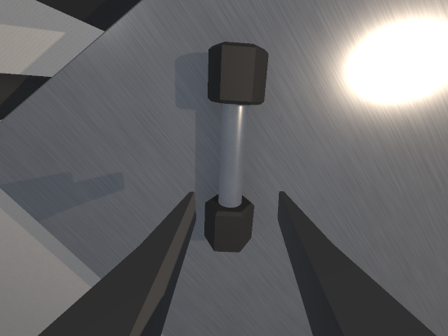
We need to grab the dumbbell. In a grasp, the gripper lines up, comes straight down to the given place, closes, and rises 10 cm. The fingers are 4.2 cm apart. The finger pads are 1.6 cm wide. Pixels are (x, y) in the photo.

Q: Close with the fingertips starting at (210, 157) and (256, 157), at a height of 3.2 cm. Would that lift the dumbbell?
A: No
